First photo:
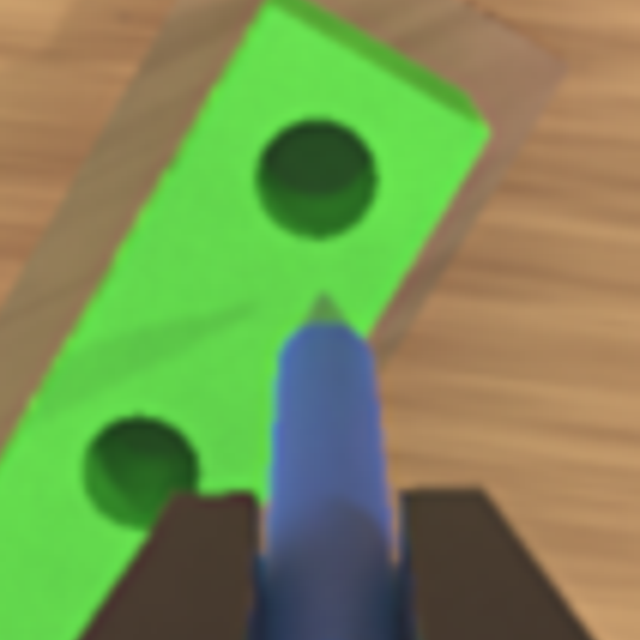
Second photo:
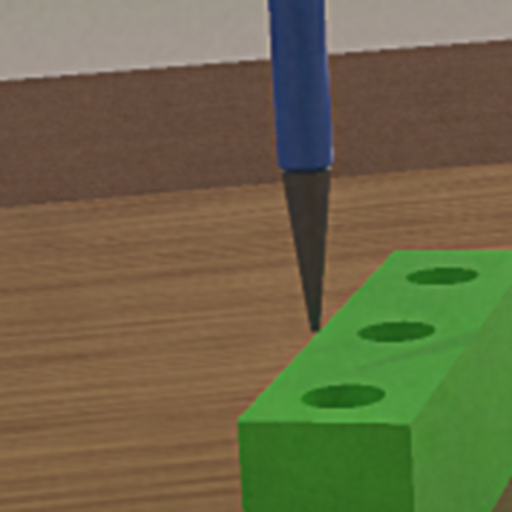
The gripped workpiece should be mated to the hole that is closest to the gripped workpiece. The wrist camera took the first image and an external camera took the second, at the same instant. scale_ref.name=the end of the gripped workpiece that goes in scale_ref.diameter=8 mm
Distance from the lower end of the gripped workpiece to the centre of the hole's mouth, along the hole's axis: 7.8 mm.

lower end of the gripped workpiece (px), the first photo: x=324, y=298
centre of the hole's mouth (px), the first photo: x=316, y=179
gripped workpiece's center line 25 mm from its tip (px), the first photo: x=325, y=362
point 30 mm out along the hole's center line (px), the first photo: x=317, y=236
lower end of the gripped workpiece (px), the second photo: x=315, y=331
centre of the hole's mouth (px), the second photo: x=343, y=396
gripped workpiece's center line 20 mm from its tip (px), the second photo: x=308, y=207
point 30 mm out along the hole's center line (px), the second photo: x=332, y=206
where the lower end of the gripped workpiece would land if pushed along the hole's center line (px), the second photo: x=318, y=379
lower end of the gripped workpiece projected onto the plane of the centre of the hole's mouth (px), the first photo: x=323, y=281
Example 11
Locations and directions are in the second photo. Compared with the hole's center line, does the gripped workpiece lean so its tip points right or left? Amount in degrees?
0°
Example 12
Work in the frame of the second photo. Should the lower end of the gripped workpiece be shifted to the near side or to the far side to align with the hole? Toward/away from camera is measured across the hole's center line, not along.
near side
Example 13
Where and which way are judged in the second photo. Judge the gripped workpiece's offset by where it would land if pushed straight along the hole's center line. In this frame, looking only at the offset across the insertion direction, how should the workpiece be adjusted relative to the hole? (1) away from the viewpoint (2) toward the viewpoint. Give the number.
2
